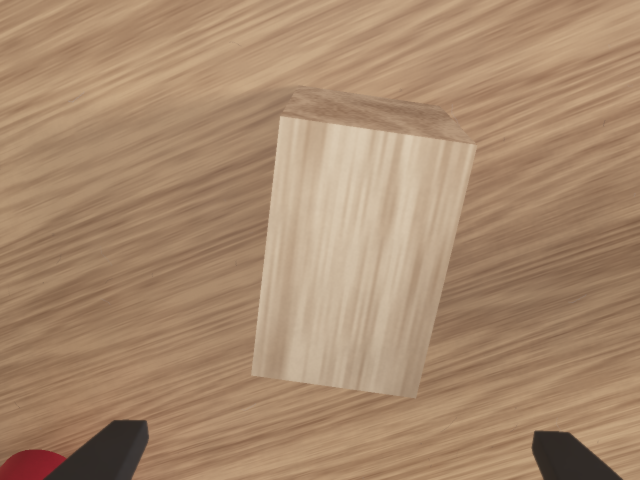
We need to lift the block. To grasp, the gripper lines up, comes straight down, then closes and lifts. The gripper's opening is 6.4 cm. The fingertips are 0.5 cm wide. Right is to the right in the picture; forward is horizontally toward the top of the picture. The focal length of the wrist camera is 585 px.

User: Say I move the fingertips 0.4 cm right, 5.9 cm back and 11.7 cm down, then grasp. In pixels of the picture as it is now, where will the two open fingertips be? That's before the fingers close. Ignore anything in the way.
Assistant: [268, 350] and [433, 353]

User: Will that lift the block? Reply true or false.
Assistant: false

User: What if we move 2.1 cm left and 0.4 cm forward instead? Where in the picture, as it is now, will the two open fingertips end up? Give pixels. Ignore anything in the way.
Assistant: [20, 406] and [405, 416]
